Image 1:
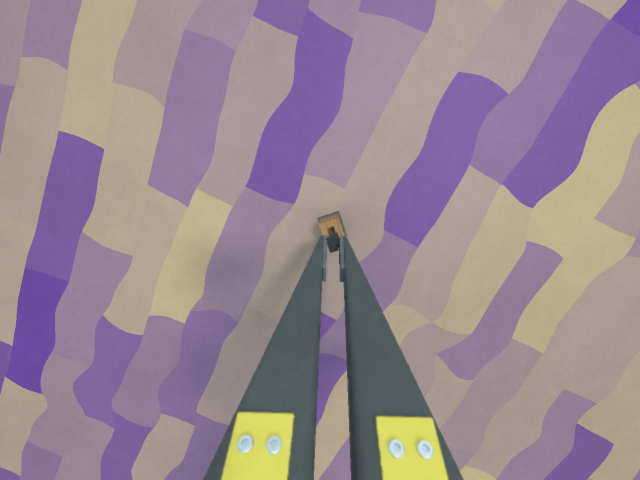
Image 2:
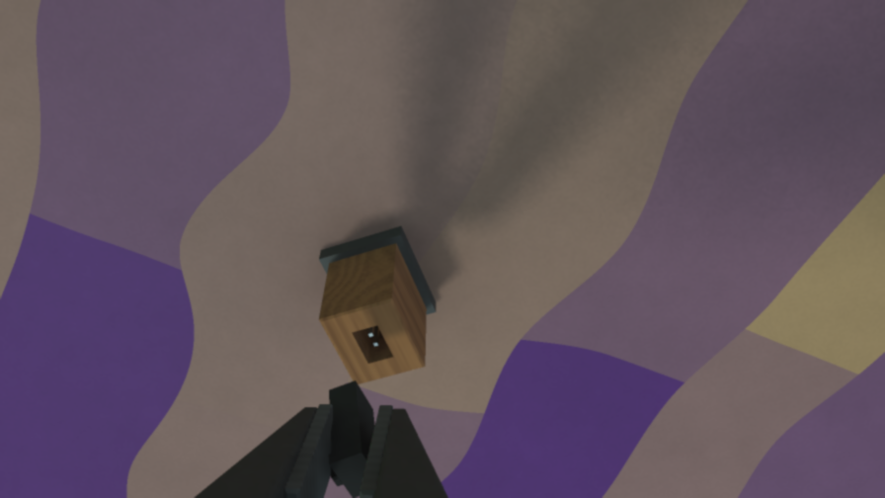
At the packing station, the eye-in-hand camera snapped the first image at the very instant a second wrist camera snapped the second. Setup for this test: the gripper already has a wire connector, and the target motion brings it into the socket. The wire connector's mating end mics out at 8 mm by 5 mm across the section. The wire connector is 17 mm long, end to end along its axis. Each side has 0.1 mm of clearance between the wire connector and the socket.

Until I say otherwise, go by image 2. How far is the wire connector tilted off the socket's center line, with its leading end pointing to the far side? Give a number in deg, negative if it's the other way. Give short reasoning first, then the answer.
If it were straight, the wire connector would be seen about 44° from end-on
It's seen about 46° from end-on
Its back end leans 46 - 44 = 2° to the far side, so its leading end points to the near side
Answer: -2

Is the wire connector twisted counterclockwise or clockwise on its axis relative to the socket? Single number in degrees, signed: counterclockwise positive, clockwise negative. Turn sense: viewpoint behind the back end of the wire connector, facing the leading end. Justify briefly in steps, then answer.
Across its leading end, its midline runs from [338, 403] to [364, 393]
Matched to the socket, that would run from [337, 403] to [364, 393]
So it's rolled about 0°
Answer: 0

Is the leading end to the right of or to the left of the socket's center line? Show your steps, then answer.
Leading end at [351, 398], socket at [372, 344]
Gap along the axis ≈ 15.0 mm
Pushed straight in, it lands at [358, 342]
Its miss has a component of 15.0 px left
Scale that way ≈ 5.31 px/mm
Offset = 15.0 / 5.31 = 2.8 mm
Answer: left

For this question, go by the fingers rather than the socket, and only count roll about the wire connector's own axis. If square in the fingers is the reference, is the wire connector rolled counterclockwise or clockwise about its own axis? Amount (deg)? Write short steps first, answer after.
Across its leading end, its midline runs from [338, 403] to [364, 393]
Square in the fingers, that would run from [336, 400] to [365, 397]
So it's rolled about 20° counterclockwise
Answer: counterclockwise, 20°

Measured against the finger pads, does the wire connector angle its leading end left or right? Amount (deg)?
left, 9°

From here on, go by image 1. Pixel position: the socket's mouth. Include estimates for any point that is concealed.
[331, 232]

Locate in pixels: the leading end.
[335, 238]

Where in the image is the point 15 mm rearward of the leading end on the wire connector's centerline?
[332, 243]

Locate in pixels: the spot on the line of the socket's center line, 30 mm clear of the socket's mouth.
[331, 243]

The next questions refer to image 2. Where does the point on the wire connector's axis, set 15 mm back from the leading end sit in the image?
[356, 466]

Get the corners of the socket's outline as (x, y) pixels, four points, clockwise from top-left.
[351, 332], [377, 325], [393, 356], [368, 363]

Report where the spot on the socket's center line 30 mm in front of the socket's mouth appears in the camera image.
[360, 467]

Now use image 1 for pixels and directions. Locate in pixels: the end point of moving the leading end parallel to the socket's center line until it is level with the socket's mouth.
[335, 233]
